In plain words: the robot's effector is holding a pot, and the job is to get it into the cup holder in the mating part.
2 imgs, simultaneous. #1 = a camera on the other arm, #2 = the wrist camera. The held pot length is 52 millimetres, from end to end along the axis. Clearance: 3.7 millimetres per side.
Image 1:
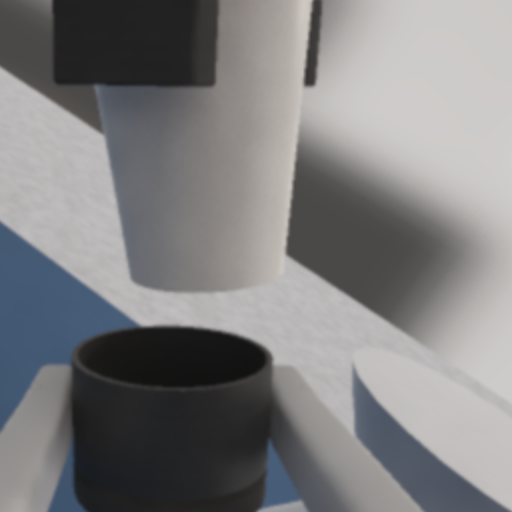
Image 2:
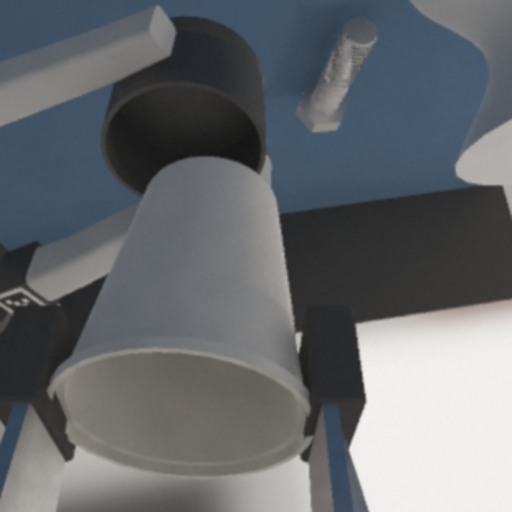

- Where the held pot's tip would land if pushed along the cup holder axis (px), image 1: (203,347)
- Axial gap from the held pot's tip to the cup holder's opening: 15.8 mm
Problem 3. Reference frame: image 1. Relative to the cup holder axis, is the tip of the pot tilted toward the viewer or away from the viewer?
Away
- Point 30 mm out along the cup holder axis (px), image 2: (174,246)
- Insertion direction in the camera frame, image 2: [-0.01, -0.73, 0.69]
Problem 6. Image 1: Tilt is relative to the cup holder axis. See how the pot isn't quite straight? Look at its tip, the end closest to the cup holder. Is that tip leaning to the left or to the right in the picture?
Right
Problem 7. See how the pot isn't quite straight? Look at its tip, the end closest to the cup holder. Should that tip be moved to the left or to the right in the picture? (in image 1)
Left
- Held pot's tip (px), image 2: (211,209)
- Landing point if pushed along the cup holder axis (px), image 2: (213,163)
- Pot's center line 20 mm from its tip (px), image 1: (201,170)
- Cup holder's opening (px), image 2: (184,151)
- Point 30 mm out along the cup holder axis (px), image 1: (175,203)
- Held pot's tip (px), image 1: (205,272)
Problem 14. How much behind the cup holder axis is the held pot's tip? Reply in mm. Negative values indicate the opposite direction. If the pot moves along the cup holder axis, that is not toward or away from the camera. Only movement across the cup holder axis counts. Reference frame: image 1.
4.6
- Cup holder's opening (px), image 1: (171,353)
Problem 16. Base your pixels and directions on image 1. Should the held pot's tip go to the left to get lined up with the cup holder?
Yes
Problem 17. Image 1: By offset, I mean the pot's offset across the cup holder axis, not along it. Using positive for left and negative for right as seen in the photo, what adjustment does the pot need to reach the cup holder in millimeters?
+6.3 mm
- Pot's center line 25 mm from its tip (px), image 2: (199,295)
